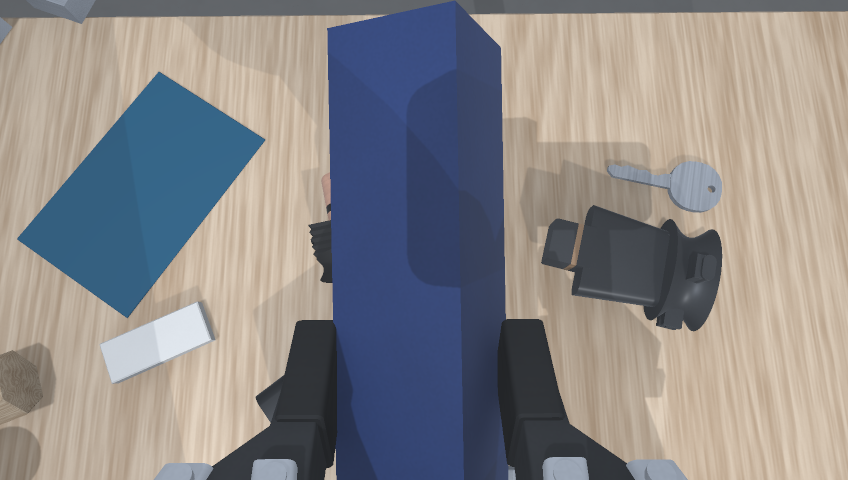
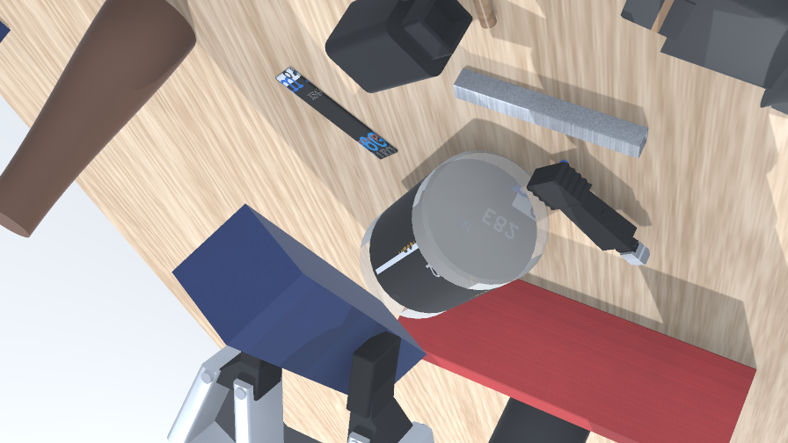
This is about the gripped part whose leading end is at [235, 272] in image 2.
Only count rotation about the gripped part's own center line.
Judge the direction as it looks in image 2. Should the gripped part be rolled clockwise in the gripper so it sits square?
no

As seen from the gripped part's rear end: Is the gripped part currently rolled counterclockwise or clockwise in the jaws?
counterclockwise

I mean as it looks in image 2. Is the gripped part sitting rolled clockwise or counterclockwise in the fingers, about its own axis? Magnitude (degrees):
26° clockwise
